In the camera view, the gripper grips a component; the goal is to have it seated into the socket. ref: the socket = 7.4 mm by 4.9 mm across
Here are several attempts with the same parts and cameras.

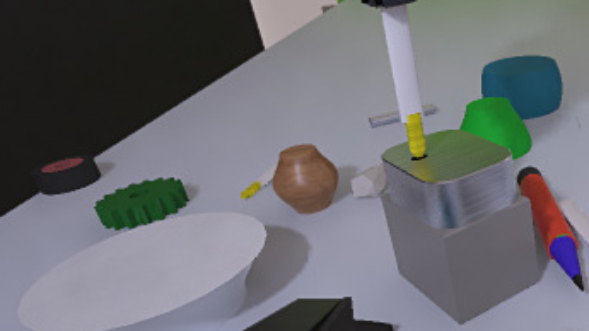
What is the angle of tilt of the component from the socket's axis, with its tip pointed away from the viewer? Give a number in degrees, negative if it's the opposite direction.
-1

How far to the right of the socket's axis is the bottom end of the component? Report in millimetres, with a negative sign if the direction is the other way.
0.1

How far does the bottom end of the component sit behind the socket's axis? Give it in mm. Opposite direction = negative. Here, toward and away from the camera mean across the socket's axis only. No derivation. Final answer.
0.0

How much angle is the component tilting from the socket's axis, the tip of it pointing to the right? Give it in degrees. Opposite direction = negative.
-2

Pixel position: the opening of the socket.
(419, 157)

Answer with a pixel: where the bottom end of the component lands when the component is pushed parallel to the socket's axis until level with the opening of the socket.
(419, 157)

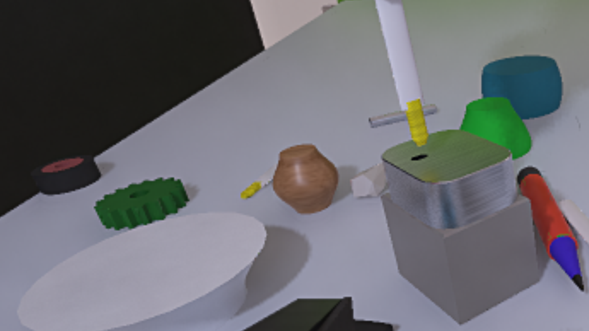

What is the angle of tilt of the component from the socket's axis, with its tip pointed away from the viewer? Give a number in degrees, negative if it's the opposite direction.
-4

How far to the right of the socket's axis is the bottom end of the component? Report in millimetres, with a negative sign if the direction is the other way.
2.1

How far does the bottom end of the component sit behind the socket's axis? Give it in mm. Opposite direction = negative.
-2.9

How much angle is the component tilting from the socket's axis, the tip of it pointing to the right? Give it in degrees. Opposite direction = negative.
2

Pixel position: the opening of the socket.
(419, 157)

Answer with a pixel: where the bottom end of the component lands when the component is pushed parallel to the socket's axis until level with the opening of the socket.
(424, 158)

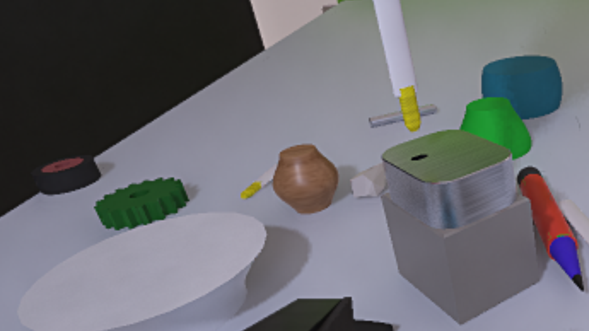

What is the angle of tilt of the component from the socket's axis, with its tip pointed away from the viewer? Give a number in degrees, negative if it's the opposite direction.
-2

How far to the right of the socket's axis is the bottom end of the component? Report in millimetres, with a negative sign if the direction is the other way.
0.3

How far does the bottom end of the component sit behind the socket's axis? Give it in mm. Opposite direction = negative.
1.8

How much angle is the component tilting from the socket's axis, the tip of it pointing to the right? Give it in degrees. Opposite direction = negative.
1

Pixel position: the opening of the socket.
(419, 157)

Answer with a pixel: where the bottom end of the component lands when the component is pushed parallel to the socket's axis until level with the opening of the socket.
(419, 155)

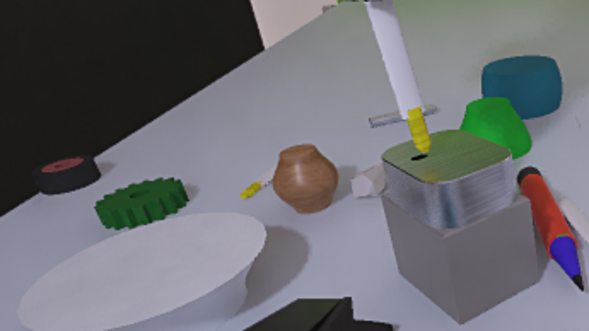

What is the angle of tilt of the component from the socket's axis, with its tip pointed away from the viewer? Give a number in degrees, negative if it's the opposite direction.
-2

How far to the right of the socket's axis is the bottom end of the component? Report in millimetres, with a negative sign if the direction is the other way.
3.0

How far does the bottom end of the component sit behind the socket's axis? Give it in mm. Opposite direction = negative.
-5.4

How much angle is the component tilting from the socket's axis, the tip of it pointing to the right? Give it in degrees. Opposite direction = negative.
6

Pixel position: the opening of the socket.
(419, 157)

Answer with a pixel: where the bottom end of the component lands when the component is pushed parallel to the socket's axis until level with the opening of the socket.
(427, 160)
